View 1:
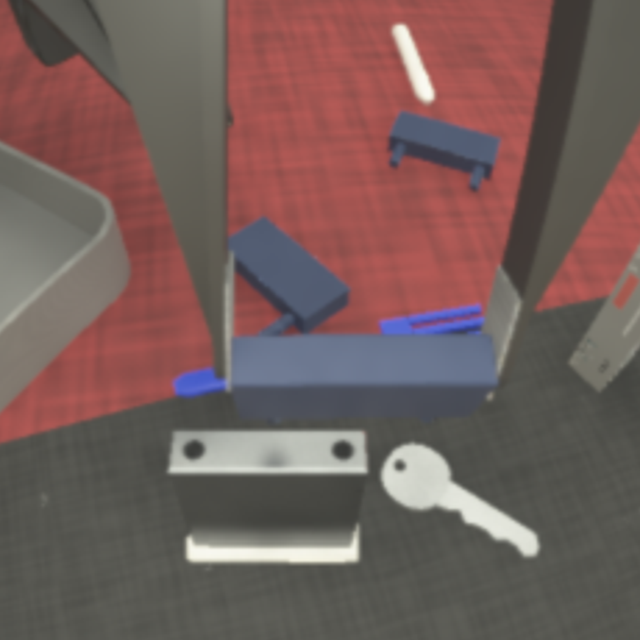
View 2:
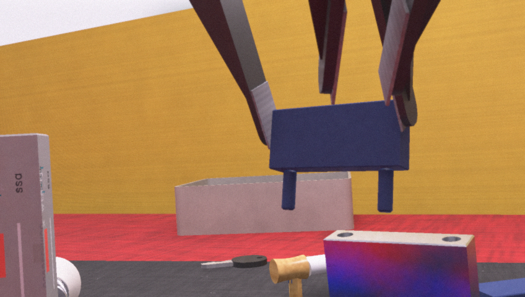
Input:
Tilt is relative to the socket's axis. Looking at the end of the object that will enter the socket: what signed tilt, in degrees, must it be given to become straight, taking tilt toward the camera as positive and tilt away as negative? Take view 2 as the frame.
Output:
-17.4°
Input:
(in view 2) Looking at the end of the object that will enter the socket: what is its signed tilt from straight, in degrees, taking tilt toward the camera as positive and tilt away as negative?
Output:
17.4°
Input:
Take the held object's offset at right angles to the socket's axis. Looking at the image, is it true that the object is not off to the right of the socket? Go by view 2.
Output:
Yes
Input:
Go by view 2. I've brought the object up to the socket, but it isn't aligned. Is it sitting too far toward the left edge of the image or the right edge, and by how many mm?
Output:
The left edge, 18 mm
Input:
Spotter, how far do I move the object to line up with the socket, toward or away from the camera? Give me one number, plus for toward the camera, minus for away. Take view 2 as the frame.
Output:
+4 mm
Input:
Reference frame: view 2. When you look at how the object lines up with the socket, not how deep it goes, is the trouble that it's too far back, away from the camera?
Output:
Yes
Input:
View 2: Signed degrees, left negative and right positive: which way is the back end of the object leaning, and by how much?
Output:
+7.9°
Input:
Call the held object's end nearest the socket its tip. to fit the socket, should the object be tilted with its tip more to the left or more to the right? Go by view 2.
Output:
right
